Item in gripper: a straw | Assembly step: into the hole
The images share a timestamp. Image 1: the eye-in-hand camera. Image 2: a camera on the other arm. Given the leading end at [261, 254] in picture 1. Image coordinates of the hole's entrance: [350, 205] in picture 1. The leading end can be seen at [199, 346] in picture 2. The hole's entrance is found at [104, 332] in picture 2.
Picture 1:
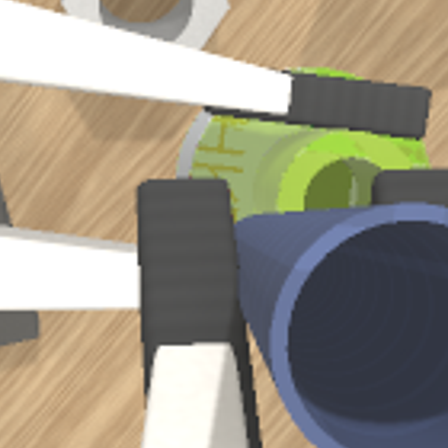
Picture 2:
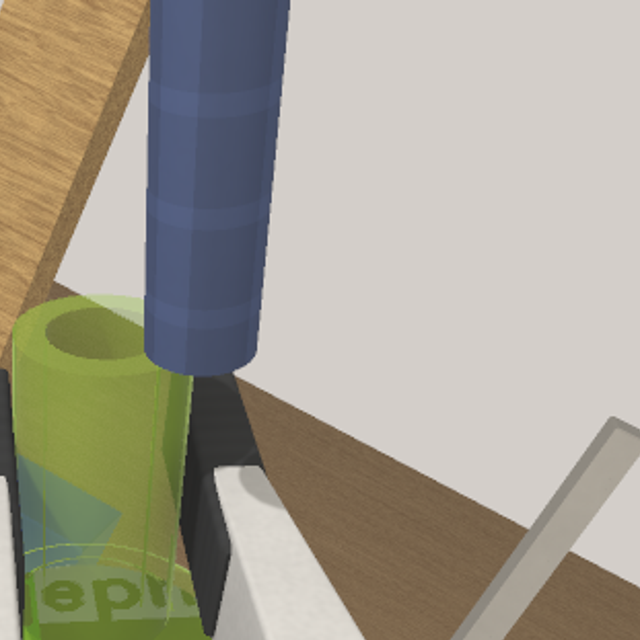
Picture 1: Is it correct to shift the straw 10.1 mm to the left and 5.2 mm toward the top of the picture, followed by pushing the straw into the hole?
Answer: No. That move goes the wrong way. Tilt the straw's back end 3° to the right and 3° toward the bottom of the picture, pivoting on its leading end. Shift the straw 10.1 mm to the right and 5.2 mm toward the top of the picture. Then guide it straight in.
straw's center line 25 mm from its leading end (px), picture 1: [270, 260]
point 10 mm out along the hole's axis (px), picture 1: [364, 210]
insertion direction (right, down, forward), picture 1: [-0.04, -0.17, 0.99]
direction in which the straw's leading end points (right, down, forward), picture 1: [0.02, -0.11, 0.99]
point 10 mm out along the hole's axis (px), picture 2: [108, 221]
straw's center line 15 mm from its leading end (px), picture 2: [210, 160]
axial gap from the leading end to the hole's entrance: 3.1 mm
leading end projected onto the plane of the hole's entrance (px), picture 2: [196, 380]
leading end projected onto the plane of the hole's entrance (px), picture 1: [258, 252]
